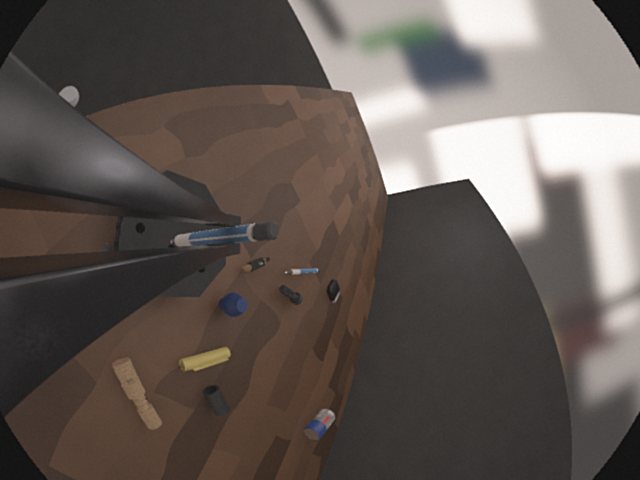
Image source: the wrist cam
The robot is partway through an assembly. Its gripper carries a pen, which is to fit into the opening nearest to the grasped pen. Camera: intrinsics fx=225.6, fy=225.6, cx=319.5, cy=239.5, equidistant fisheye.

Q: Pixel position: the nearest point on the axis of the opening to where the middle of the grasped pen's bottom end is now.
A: (178, 247)
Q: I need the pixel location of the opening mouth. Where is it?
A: (172, 249)
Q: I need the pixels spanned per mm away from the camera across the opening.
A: 1.0
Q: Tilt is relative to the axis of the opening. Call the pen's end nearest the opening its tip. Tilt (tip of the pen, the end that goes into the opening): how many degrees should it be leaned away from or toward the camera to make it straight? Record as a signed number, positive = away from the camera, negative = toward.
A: -1.8°
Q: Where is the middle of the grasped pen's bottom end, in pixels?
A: (171, 241)
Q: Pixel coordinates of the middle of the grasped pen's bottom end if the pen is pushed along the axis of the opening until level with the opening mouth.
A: (164, 244)
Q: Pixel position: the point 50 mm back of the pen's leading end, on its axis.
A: (203, 237)
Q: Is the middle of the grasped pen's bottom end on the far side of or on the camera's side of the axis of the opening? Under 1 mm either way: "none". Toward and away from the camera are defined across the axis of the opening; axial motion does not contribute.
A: Camera's side
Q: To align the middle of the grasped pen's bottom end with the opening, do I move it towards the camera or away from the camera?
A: Away
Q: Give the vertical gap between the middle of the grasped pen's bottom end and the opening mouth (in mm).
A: 14 mm
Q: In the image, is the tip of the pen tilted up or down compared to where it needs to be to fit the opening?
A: up
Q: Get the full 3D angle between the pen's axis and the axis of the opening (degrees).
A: 6.0°
